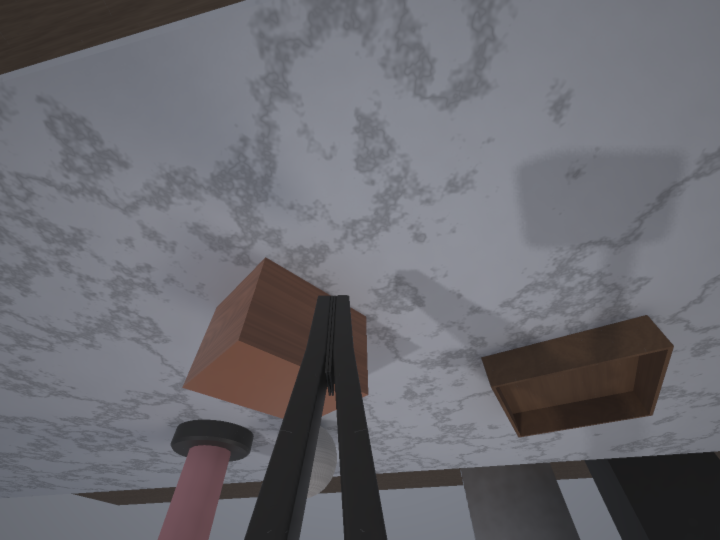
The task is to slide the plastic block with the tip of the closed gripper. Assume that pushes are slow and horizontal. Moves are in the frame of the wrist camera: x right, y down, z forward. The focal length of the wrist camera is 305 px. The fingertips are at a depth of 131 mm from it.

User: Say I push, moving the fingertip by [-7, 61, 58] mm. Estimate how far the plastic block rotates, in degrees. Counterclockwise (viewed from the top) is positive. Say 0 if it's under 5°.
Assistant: -35

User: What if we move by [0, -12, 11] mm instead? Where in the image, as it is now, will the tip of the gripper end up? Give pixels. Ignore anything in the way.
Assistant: [336, 281]

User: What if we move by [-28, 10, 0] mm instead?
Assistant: [270, 332]
